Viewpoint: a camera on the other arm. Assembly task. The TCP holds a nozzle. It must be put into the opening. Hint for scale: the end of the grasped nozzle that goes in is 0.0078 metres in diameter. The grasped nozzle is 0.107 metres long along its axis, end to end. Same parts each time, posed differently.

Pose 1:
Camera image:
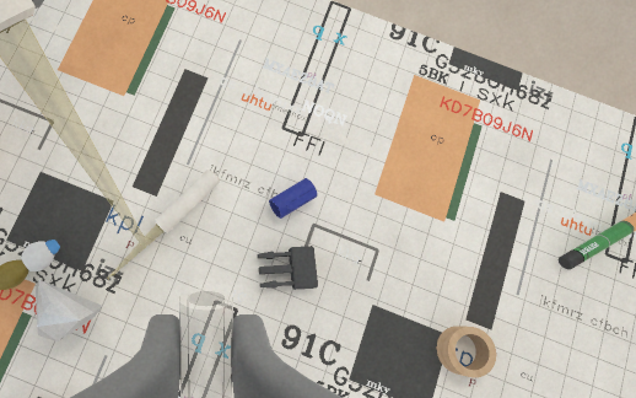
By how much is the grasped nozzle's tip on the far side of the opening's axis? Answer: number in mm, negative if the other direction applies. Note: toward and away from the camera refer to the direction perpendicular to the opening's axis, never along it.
5.1
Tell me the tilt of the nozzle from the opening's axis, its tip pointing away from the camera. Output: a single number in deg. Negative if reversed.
16
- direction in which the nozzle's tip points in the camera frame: [0.41, 0.77, 0.49]

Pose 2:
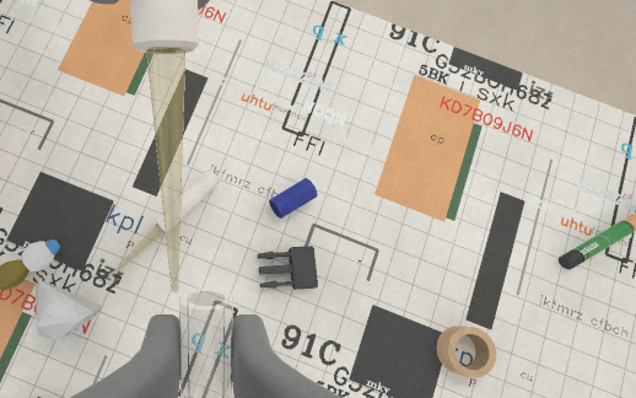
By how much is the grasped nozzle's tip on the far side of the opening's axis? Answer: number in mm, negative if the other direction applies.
-1.9
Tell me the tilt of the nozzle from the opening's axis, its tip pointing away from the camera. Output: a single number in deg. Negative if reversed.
0
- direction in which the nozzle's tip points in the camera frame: [0.02, 0.97, 0.24]

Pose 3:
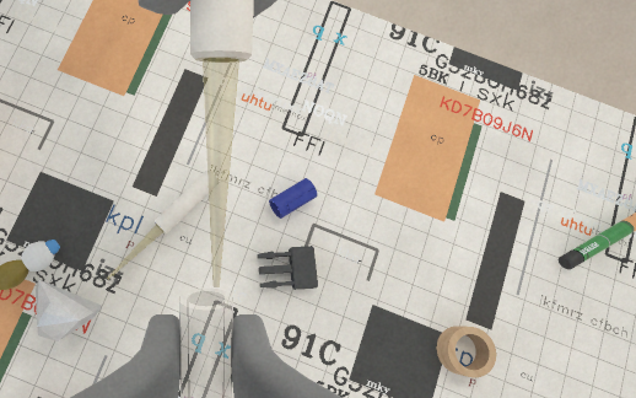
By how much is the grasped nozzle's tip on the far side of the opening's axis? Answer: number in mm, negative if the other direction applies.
3.7
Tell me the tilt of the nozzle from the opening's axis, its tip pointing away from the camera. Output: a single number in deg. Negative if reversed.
0
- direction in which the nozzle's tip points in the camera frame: [-0.01, 0.97, 0.23]

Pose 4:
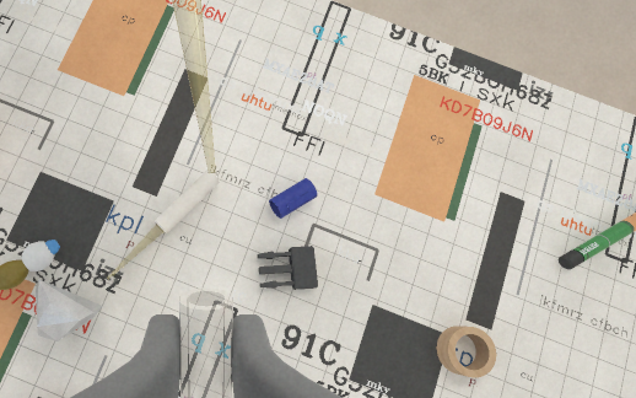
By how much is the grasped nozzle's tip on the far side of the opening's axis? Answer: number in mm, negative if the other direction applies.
-3.0
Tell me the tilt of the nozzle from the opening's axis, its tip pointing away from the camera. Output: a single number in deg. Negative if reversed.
-16
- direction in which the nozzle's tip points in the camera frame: [0.14, 0.99, -0.04]

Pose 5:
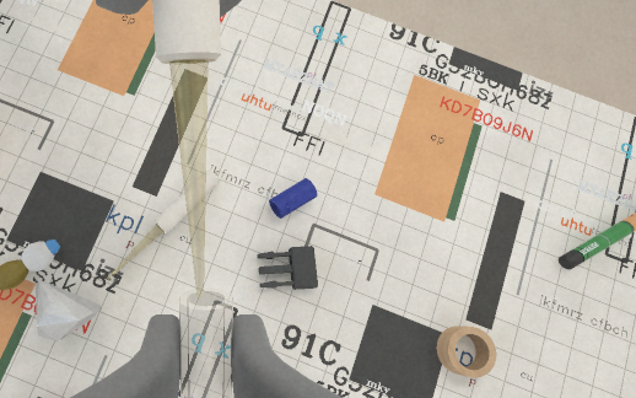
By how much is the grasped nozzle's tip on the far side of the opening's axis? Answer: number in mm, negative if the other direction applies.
-0.7
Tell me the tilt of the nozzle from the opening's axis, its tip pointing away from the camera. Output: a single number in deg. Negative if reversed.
0
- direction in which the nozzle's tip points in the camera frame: [0.04, 0.97, 0.25]

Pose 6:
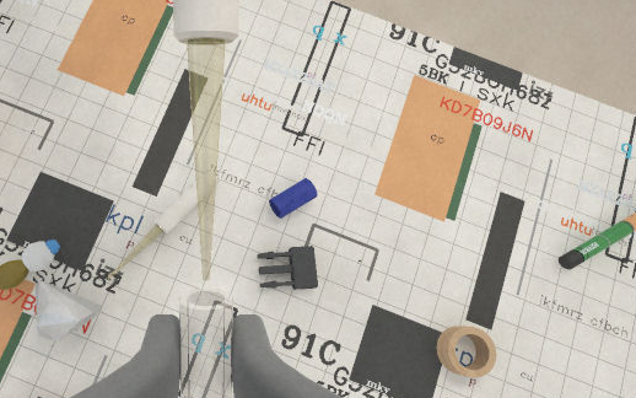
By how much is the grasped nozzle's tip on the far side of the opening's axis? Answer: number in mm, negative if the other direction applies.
0.0
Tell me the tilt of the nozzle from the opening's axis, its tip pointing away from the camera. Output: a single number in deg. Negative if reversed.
0
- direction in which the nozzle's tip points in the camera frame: [0.00, 0.97, 0.24]

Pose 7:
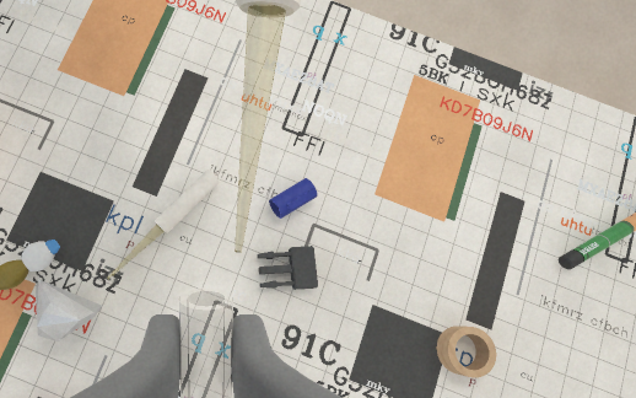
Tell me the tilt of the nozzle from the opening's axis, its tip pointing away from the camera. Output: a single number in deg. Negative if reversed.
-4
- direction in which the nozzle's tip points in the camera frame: [-0.10, 0.98, 0.18]

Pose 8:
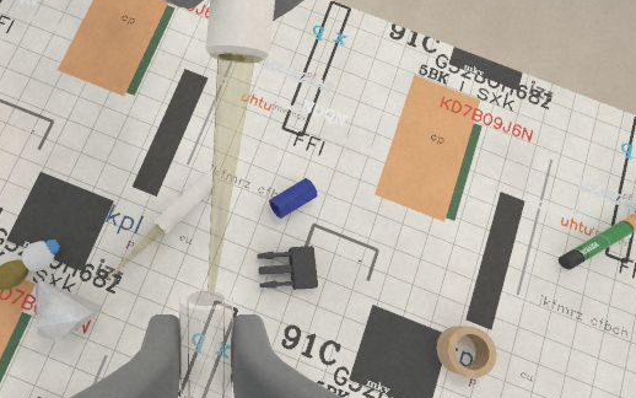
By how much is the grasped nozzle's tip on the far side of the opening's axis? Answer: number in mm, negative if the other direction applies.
-1.9
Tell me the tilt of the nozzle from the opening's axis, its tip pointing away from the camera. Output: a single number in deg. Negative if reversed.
-4
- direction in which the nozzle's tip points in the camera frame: [-0.10, 0.98, 0.18]
